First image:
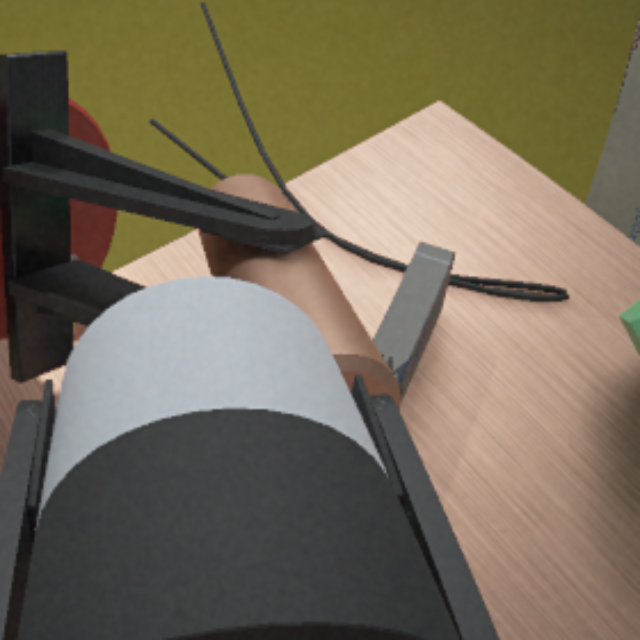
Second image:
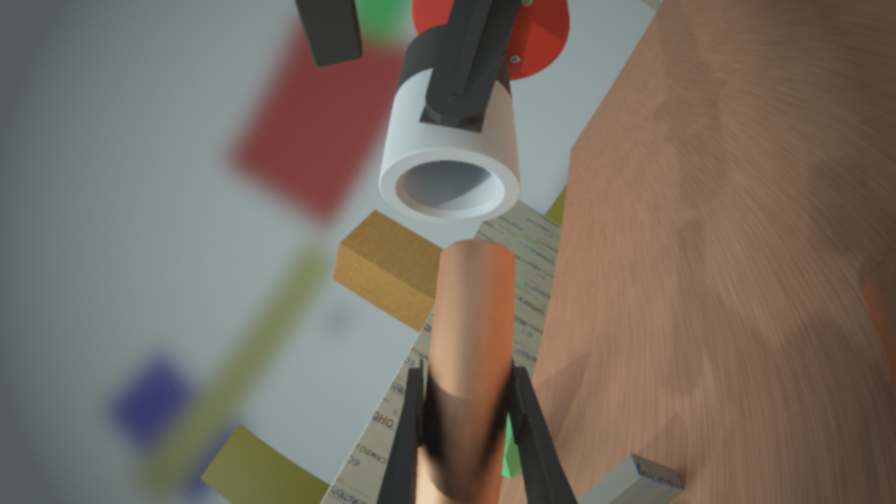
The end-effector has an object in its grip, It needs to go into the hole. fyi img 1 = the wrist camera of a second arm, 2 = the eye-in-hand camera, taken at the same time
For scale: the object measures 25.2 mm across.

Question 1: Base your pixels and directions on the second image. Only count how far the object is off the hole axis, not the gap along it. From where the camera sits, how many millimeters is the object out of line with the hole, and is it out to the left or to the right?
9.3 mm, to the right

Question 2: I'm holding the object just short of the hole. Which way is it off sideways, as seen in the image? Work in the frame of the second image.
Right.

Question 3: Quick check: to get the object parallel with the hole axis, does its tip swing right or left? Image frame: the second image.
Left

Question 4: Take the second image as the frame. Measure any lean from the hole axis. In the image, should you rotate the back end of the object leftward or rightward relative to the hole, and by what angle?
Rightward, 3°

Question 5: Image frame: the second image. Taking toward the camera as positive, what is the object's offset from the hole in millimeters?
-23.8 mm

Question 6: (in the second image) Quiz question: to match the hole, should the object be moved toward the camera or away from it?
Toward it

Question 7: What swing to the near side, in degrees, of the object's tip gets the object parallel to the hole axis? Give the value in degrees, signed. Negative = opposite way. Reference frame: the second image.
3

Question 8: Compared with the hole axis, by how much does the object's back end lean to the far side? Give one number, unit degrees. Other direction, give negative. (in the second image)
-3
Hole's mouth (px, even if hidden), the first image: (200, 401)
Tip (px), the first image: (333, 423)
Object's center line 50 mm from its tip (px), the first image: (273, 287)
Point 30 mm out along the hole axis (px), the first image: (188, 312)
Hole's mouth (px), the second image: (449, 193)
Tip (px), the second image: (478, 253)
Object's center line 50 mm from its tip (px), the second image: (466, 406)
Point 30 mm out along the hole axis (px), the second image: (444, 296)
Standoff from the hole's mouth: 8.5 mm
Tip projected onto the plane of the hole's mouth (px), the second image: (478, 230)
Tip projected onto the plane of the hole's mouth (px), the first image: (345, 453)
